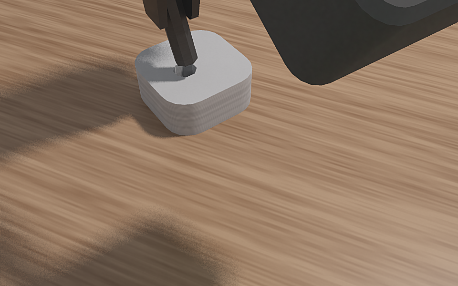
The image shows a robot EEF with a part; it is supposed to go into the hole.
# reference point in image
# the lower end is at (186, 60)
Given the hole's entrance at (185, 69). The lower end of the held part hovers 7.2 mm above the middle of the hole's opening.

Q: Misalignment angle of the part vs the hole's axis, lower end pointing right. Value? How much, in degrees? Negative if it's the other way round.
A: 10
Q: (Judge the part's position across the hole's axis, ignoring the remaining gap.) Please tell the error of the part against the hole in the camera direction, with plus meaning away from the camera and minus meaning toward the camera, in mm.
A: -3 mm
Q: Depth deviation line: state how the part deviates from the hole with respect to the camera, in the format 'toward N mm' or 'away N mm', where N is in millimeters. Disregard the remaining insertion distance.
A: toward 3 mm
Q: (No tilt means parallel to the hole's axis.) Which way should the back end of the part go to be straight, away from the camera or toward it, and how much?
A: Toward the camera, 3 degrees.
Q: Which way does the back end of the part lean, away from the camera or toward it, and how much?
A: Away from the camera, 3 degrees.
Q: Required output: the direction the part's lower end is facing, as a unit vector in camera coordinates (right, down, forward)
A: [0.18, 0.68, 0.71]
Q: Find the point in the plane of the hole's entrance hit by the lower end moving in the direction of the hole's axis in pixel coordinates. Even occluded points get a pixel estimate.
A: (187, 73)
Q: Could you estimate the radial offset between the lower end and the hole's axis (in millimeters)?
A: 3 mm
